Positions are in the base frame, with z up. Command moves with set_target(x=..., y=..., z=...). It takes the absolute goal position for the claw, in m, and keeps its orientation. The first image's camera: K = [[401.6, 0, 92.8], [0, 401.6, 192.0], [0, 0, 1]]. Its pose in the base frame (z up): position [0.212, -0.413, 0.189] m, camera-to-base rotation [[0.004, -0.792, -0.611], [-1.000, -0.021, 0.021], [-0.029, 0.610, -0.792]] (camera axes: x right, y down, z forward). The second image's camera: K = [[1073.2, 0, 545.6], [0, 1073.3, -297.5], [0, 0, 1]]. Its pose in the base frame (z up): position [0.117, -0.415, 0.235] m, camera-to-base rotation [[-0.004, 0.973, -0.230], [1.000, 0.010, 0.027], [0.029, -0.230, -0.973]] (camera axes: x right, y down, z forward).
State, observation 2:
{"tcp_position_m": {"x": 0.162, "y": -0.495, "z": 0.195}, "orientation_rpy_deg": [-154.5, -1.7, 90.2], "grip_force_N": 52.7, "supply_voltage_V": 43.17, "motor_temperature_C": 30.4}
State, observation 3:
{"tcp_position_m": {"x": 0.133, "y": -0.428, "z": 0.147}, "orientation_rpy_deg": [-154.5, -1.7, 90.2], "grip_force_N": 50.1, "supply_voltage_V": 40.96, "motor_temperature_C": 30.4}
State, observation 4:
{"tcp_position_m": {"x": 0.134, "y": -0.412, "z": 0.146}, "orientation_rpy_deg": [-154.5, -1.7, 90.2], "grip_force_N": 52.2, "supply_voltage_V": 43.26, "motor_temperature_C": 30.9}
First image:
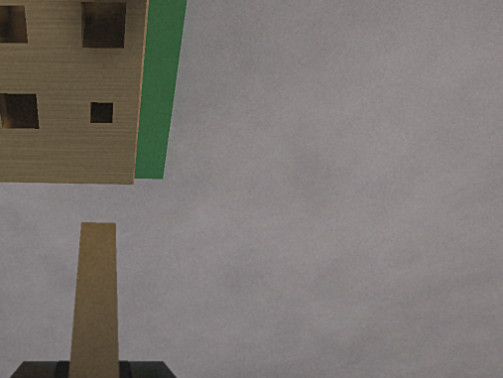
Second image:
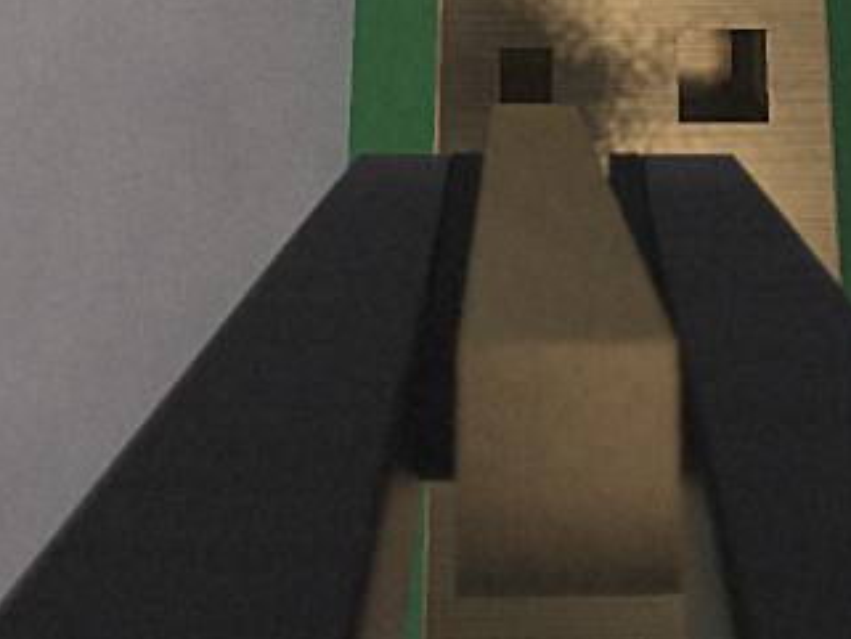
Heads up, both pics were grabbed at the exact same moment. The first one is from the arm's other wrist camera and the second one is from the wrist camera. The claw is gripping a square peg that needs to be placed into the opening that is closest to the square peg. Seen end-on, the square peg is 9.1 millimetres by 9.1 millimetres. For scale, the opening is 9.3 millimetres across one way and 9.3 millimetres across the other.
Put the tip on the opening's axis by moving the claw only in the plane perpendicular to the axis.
set_target(x=0.134, y=-0.412, z=0.146)
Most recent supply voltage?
43.26 V
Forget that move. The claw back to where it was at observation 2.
set_target(x=0.162, y=-0.495, z=0.195)
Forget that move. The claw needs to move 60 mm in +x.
set_target(x=0.194, y=-0.412, z=0.146)
